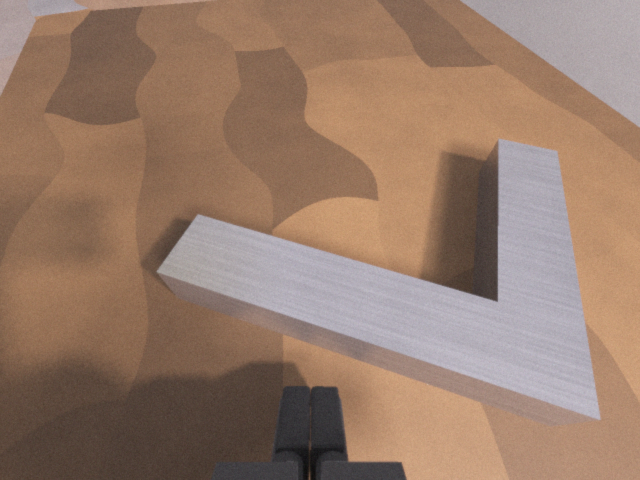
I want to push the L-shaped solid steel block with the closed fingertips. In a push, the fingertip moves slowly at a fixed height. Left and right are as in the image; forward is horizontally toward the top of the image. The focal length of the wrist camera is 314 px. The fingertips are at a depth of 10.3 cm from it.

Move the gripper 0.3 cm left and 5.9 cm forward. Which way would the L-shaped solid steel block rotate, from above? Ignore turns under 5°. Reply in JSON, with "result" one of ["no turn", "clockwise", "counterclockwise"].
{"result": "clockwise"}
